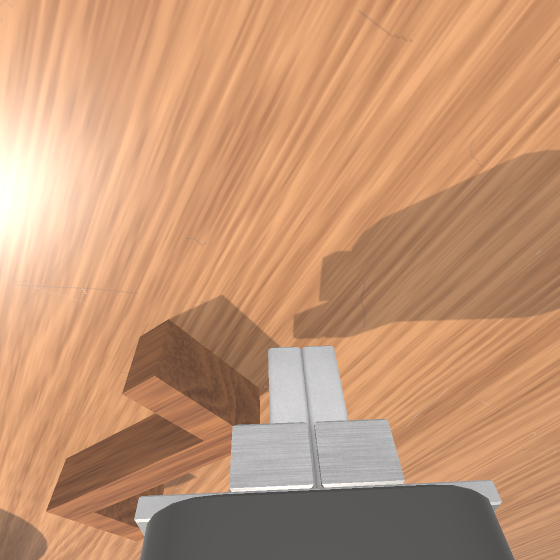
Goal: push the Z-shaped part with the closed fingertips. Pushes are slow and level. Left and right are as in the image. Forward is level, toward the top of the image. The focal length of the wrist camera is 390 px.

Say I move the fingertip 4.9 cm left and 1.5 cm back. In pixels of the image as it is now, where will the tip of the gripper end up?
(175, 385)

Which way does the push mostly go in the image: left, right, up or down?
left

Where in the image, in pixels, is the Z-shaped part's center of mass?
(149, 452)

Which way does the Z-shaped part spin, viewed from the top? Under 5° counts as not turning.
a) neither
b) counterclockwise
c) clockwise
b
